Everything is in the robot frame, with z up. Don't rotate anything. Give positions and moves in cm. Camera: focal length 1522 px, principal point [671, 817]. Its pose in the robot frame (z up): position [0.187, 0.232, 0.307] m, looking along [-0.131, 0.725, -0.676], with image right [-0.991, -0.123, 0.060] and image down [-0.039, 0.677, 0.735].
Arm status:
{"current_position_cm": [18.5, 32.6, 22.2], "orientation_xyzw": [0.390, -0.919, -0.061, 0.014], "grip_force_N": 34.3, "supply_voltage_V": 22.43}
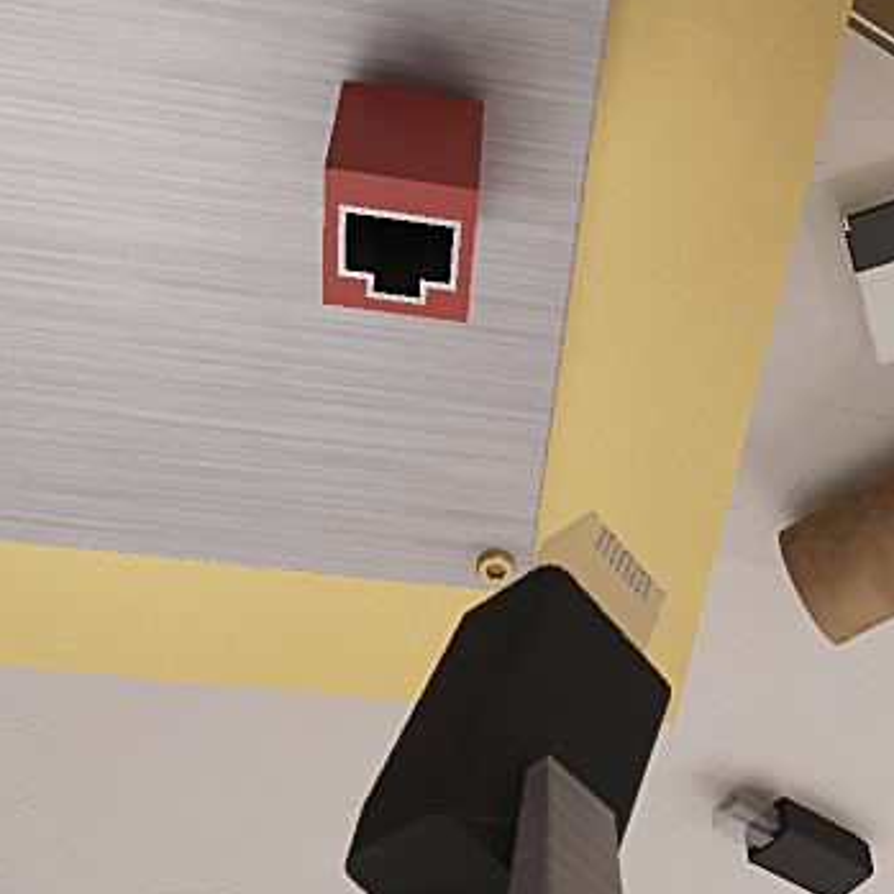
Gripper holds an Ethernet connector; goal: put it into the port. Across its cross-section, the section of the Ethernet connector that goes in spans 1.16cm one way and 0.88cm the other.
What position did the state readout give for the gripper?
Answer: [18.5, 32.6, 22.2]
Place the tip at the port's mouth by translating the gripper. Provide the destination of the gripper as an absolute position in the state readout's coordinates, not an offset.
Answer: [20.8, 31.6, 18.0]
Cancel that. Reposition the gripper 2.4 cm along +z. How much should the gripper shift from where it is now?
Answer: [0.0, 0.0, 2.4]
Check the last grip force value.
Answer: 34.3 N
